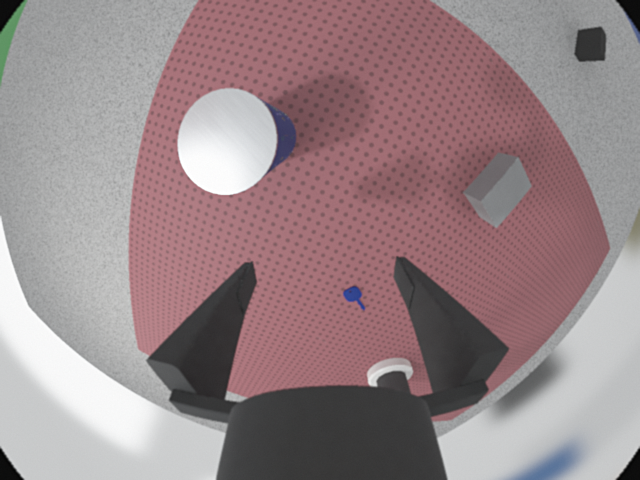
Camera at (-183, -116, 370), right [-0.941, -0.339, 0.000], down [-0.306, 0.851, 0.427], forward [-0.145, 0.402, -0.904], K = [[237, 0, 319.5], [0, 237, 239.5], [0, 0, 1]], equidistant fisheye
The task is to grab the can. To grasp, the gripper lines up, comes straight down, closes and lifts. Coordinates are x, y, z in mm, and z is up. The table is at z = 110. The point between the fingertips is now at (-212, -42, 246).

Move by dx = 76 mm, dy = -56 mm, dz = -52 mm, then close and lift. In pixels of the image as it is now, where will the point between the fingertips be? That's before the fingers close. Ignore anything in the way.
(253, 139)

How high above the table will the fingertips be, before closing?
84 mm

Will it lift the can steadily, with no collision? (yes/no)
yes

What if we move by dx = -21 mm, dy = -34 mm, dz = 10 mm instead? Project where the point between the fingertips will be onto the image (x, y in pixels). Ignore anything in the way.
(381, 241)

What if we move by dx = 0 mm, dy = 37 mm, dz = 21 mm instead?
(305, 333)

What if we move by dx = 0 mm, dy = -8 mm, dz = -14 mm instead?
(328, 248)

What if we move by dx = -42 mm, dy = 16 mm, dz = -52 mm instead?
(362, 265)
